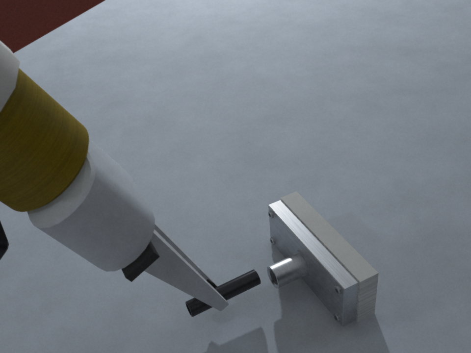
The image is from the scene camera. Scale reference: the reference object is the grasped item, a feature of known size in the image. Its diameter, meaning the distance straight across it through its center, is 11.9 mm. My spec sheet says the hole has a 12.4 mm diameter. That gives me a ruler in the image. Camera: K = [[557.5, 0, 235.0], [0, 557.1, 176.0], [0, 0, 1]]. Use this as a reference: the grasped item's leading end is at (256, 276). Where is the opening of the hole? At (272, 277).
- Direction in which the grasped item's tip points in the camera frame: [0.88, -0.36, 0.31]
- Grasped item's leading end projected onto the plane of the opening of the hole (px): (268, 271)

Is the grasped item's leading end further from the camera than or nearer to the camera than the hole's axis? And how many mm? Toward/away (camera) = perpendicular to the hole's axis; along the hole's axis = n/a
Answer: Can't tell exactly from this view: probably between 2.0 mm further and 13.0 mm further. I'd look again from closer, or from another side.

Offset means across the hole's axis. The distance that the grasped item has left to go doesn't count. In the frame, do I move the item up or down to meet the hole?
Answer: down

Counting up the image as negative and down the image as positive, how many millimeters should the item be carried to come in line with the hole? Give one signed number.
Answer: +5.3 mm

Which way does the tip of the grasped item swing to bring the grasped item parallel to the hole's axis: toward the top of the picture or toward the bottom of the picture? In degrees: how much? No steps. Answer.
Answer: Down, 1°
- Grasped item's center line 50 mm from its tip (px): (195, 306)
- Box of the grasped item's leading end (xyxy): [252, 269, 260, 284]
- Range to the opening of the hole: 41.8 cm
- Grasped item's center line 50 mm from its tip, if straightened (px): (195, 304)

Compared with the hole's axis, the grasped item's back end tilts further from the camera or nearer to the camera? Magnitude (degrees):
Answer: Further, 1°
